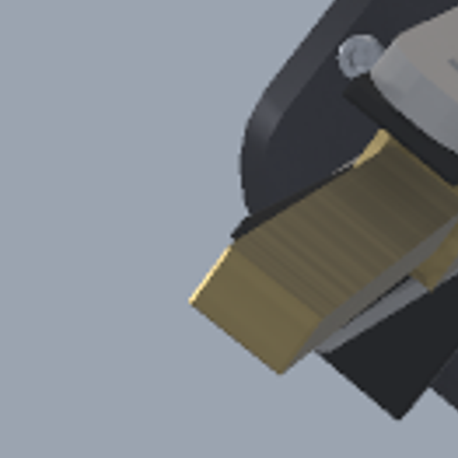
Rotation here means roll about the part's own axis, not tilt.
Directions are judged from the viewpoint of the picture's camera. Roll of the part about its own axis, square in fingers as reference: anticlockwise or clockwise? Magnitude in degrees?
Anticlockwise, 2°
